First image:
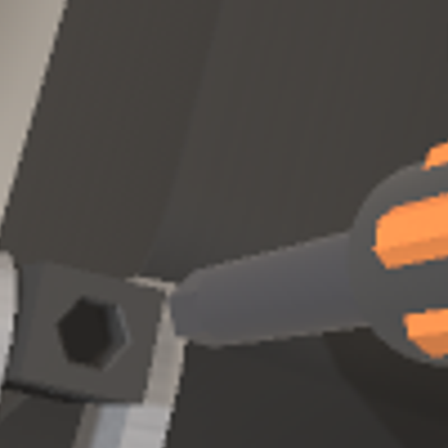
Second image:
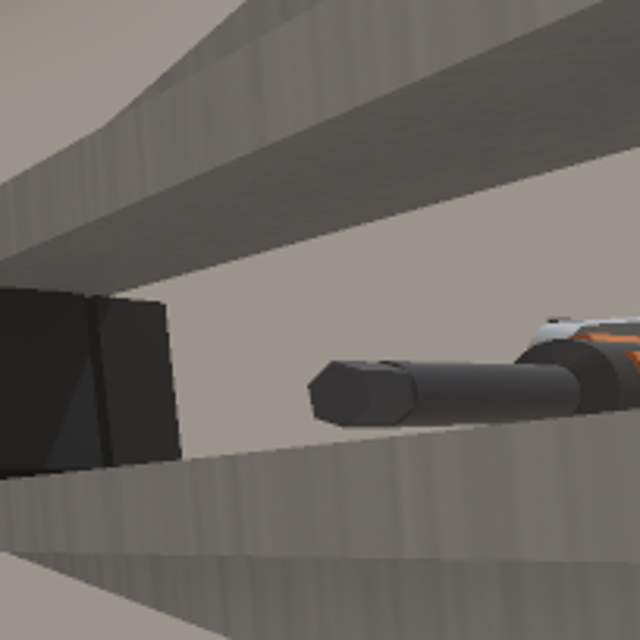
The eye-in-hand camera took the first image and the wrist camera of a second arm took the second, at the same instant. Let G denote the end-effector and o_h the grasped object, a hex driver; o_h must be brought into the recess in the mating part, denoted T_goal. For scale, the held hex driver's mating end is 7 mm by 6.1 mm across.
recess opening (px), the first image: (94, 334)
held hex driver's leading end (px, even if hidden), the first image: (201, 309)
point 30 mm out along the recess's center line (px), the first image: (181, 328)
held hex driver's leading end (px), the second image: (336, 394)
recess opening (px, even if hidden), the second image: (109, 397)
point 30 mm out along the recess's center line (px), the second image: (297, 405)
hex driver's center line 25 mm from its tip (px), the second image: (447, 394)
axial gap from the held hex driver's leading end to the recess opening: 40 mm
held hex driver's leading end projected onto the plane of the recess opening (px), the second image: (96, 381)
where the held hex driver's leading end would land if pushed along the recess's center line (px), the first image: (82, 320)
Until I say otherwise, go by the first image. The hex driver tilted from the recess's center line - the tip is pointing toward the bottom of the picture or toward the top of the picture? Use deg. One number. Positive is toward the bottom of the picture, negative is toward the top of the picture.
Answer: +2
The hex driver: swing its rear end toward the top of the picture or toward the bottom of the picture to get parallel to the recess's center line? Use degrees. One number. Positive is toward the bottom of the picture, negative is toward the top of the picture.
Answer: +2
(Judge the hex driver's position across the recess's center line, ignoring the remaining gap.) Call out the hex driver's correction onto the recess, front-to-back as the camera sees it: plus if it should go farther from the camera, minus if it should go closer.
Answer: +1 mm
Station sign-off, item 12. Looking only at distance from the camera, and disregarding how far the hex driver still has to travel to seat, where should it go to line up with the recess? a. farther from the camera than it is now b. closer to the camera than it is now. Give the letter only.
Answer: a
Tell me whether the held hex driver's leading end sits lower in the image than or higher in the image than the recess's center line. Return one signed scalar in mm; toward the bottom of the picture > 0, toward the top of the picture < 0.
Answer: -2
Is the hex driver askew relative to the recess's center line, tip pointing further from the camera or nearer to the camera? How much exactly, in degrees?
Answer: 1 degree further
